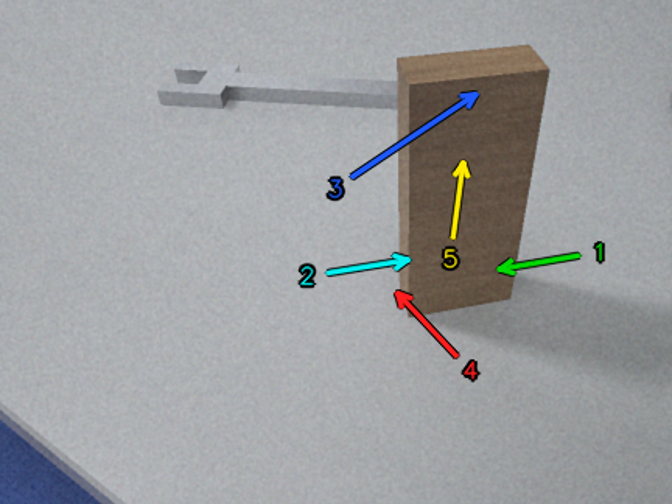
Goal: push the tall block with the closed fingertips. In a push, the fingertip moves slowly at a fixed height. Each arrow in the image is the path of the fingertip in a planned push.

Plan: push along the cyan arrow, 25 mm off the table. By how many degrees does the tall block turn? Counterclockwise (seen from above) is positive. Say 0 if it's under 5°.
0
